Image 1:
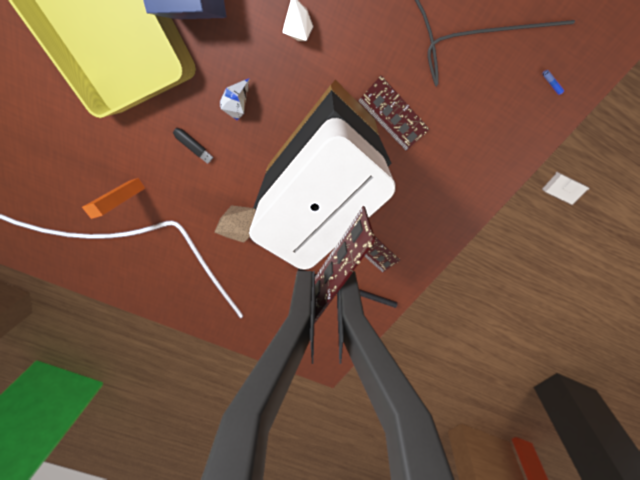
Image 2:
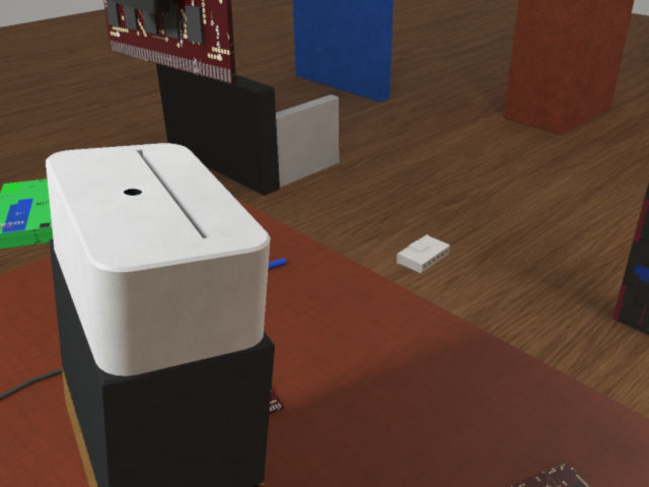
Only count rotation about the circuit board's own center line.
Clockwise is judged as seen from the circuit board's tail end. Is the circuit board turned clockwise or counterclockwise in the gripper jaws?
Clockwise

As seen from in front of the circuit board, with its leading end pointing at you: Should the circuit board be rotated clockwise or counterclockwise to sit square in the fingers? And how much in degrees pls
Clockwise, 28°

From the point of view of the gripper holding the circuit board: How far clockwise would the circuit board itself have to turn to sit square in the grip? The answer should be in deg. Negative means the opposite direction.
-28

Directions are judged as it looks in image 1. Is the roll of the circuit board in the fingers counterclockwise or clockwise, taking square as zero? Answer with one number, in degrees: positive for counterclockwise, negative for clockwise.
-28
